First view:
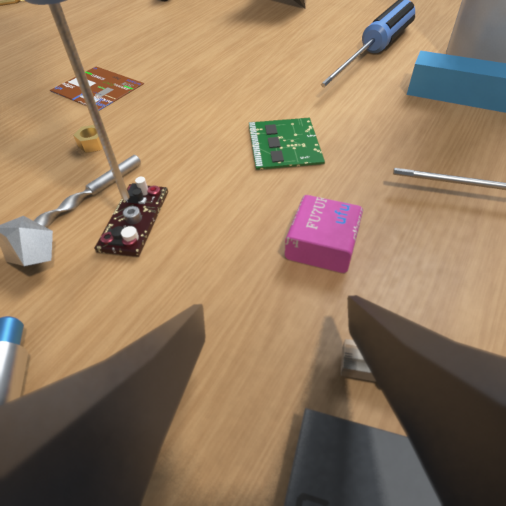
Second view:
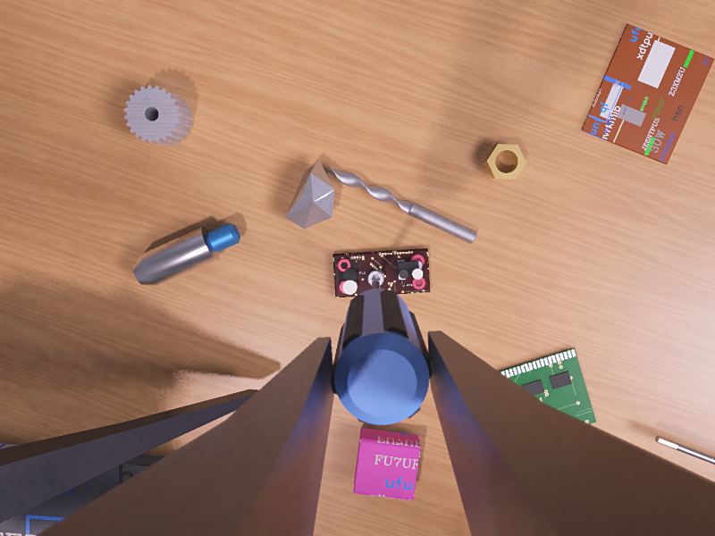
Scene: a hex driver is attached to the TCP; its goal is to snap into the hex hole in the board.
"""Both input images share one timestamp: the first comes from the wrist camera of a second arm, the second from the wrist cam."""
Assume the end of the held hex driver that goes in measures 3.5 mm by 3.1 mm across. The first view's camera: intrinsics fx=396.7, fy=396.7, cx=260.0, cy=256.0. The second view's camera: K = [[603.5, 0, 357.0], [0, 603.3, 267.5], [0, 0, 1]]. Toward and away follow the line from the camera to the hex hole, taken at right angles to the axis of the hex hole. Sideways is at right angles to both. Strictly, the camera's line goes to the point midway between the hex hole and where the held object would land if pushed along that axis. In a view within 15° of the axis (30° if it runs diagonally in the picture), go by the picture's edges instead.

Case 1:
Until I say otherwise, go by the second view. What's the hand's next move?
It's lined up and straight, so slide it straight in.
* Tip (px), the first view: [125, 198]
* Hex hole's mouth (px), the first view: [130, 211]
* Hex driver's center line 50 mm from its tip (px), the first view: [88, 97]
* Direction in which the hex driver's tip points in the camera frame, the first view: [0.02, 0.64, 0.77]
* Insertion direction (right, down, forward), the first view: [0.02, 0.64, 0.77]
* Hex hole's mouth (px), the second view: [375, 278]
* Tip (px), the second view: [375, 281]
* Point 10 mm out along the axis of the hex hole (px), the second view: [375, 281]
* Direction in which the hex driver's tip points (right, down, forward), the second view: [0.02, -0.12, 0.99]
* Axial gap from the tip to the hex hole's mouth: 0.0086 m
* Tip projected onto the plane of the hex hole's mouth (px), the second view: [375, 279]
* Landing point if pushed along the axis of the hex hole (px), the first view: [130, 211]
